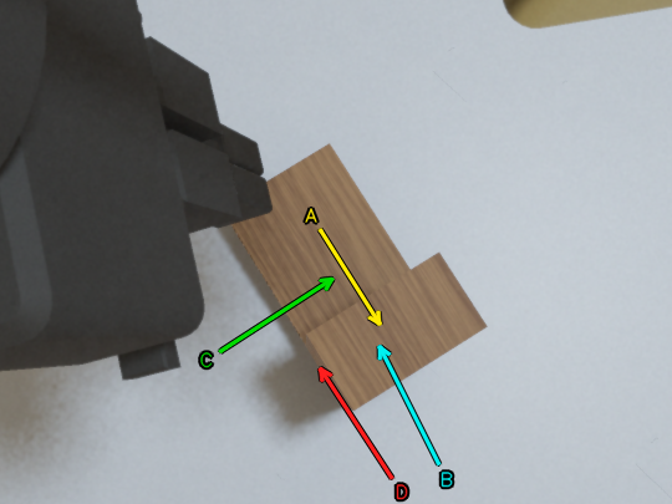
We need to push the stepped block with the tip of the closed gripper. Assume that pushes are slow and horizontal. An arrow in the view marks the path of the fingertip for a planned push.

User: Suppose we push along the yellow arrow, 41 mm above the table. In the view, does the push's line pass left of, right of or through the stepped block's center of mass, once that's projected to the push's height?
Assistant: Through it

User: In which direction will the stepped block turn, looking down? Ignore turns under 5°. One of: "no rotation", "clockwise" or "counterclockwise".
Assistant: no rotation
